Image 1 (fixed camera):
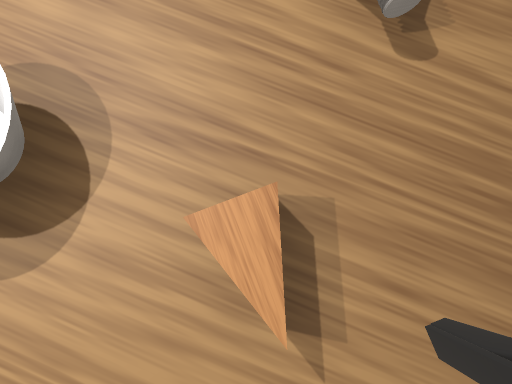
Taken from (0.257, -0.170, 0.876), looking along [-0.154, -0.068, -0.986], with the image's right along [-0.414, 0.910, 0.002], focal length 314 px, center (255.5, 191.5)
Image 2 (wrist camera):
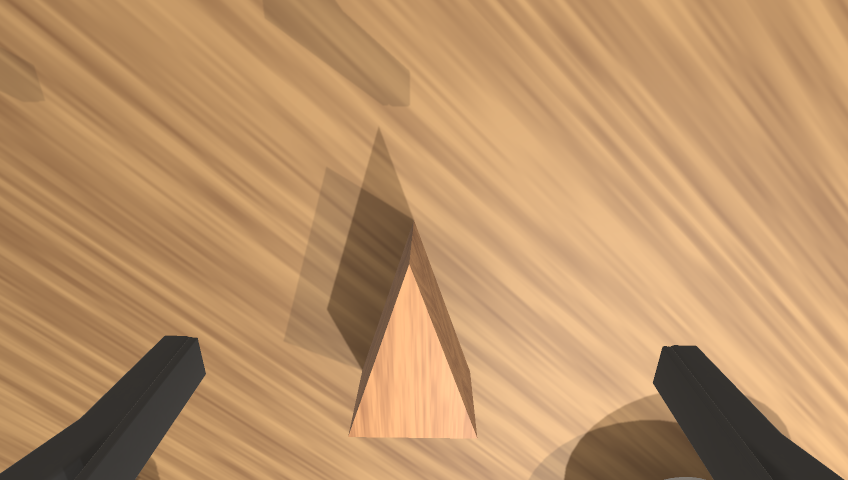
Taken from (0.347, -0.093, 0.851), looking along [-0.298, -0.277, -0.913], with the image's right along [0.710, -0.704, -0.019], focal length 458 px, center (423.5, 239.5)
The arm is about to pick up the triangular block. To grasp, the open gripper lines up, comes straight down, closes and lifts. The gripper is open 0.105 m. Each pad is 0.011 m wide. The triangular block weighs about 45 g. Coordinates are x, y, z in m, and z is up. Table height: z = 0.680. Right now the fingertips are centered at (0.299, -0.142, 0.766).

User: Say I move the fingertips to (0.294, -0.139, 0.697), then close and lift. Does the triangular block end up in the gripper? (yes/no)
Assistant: yes

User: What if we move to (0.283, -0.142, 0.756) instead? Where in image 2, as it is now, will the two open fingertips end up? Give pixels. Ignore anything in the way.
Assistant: (186, 364) and (589, 372)

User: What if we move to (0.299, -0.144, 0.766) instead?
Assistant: (210, 360) and (661, 369)

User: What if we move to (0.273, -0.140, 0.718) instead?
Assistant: (219, 307) and (525, 312)
